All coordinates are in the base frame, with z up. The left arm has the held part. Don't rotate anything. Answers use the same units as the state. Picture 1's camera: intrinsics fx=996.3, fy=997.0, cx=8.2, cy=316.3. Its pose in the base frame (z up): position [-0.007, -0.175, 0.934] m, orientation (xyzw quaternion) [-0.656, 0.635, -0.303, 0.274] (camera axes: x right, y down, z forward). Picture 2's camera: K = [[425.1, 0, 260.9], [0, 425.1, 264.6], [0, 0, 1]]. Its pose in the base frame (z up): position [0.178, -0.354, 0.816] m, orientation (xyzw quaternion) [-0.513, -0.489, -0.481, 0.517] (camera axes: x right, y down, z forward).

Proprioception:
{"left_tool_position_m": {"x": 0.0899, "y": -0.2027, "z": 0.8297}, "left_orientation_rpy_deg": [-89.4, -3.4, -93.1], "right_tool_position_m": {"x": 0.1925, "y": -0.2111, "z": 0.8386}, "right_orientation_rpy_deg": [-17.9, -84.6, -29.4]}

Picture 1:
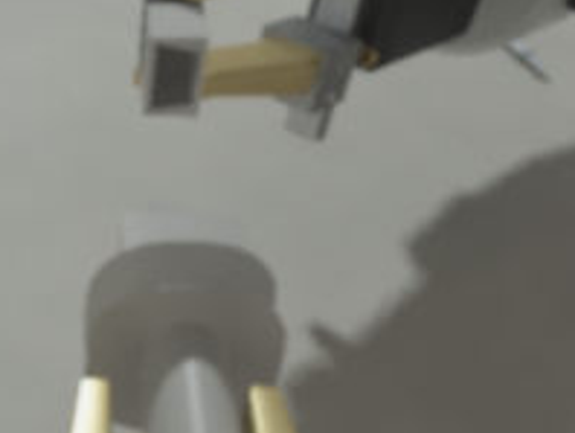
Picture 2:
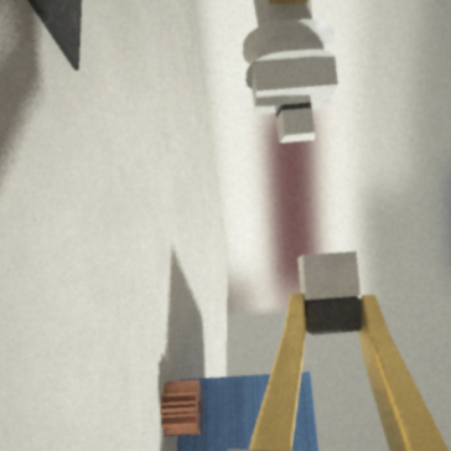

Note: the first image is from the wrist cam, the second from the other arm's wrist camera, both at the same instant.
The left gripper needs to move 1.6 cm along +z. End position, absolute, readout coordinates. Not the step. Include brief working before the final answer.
Now at {"x": 0.0899, "y": -0.2027, "z": 0.8297}
Move by {"x": 0.0000, "y": 0.0000, "z": 0.0160}
x: 0.0899 + 0.0000 = 0.0899
y: -0.2027 + 0.0000 = -0.2027
z: 0.8297 + 0.0160 = 0.8457
So: {"x": 0.0899, "y": -0.2027, "z": 0.8457}
